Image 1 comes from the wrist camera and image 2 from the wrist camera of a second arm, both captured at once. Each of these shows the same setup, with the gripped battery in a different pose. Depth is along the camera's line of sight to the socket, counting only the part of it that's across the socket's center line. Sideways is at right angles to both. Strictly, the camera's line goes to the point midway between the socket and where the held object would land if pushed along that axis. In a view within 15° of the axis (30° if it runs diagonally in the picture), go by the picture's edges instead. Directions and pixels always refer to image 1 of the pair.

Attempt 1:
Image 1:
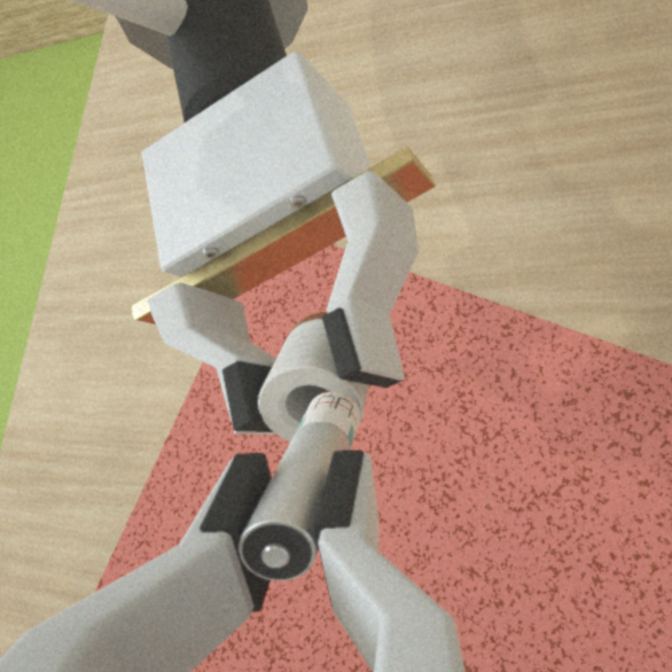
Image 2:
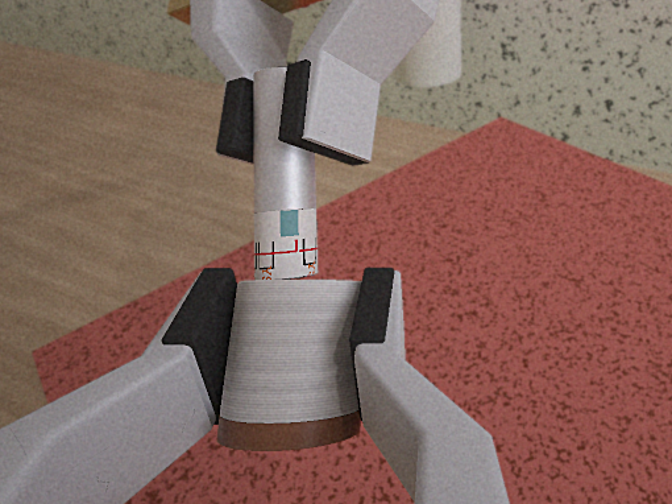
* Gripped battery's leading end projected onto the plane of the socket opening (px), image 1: [335, 411]

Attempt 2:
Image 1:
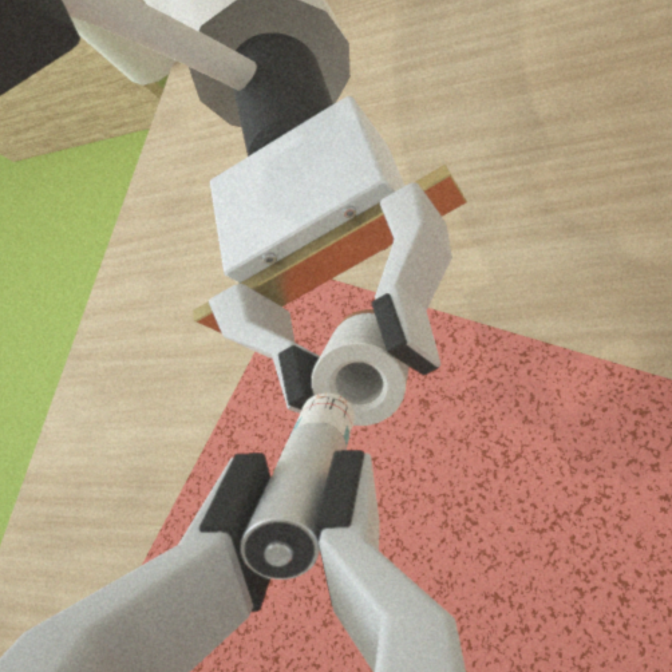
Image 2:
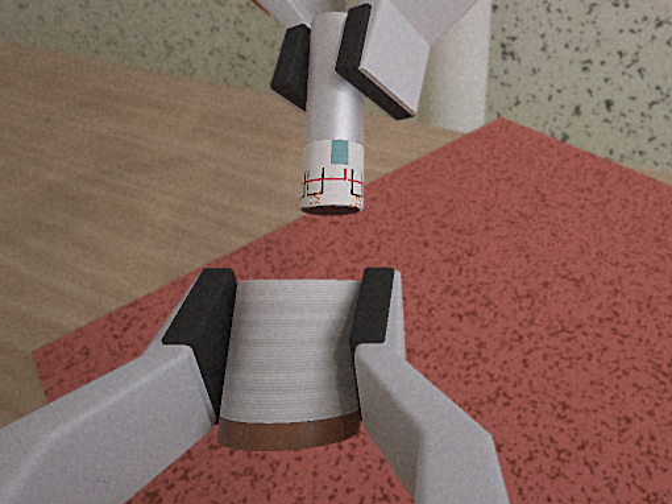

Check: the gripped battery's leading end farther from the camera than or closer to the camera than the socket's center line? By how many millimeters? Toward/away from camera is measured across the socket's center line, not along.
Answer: 2.8 mm farther
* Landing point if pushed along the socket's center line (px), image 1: [340, 388]

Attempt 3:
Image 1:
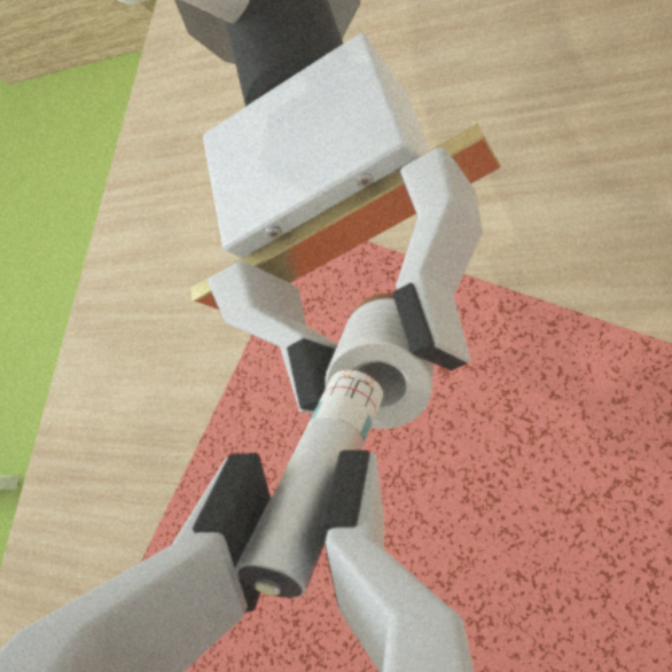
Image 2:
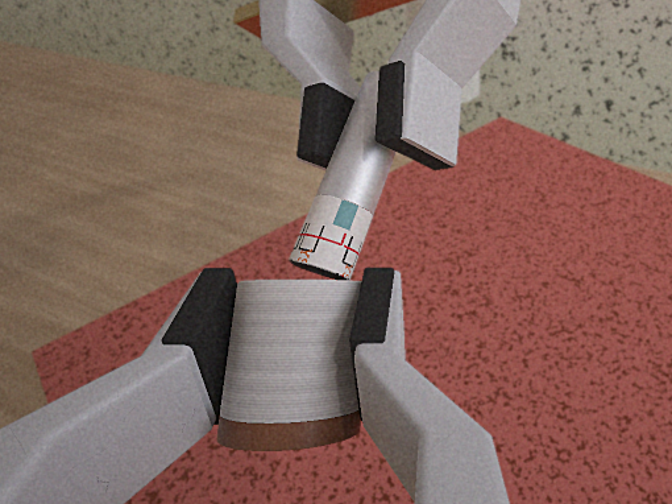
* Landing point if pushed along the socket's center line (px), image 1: [358, 383]
